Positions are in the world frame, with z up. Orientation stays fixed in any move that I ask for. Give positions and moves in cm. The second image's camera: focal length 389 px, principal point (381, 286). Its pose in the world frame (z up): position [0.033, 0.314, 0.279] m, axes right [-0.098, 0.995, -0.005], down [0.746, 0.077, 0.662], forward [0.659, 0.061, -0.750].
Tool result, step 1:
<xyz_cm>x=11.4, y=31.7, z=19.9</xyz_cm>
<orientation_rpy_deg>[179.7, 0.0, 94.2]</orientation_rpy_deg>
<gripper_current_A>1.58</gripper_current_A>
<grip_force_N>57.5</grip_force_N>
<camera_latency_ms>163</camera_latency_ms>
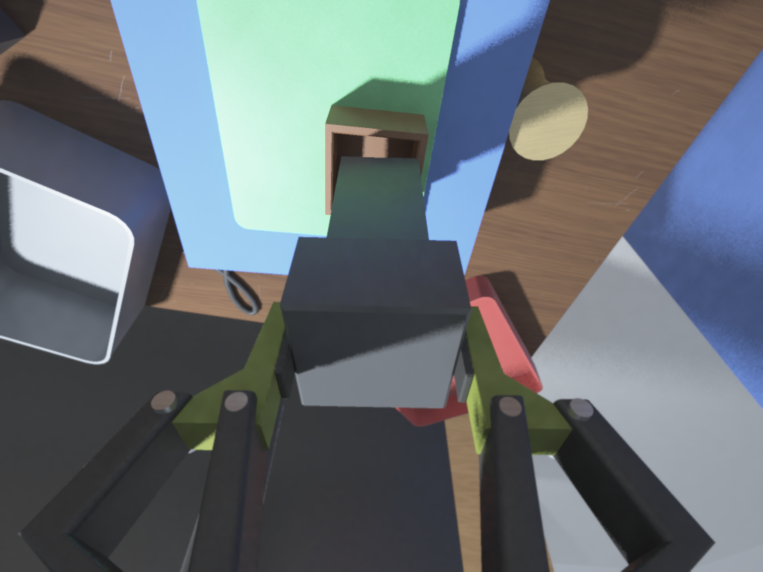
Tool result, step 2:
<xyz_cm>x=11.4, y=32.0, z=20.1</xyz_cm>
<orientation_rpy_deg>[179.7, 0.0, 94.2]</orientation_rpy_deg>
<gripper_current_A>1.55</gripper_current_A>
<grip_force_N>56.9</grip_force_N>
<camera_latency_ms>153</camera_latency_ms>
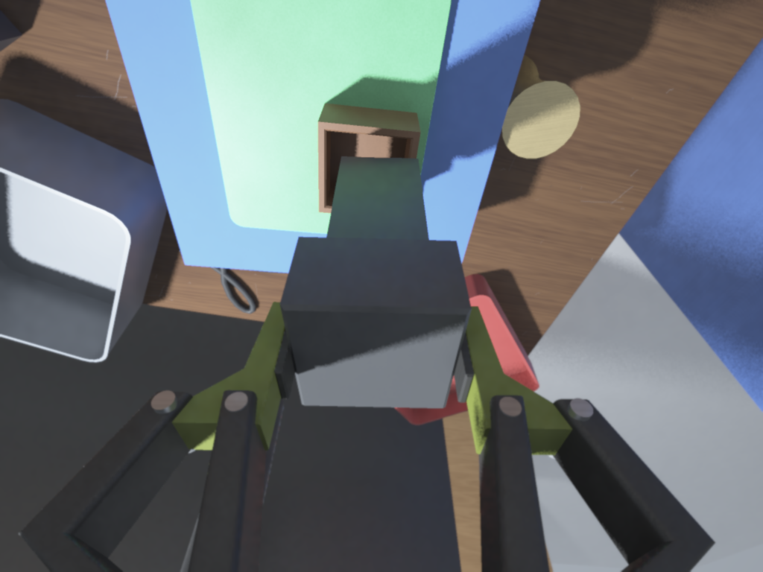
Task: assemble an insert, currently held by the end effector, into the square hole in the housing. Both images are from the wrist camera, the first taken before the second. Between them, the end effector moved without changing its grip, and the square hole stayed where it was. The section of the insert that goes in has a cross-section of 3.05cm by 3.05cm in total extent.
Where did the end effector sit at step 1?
x=11.4, y=31.7, z=19.9

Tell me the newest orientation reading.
[179.7, 0.0, 94.2]

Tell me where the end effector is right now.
x=11.4, y=32.0, z=20.1
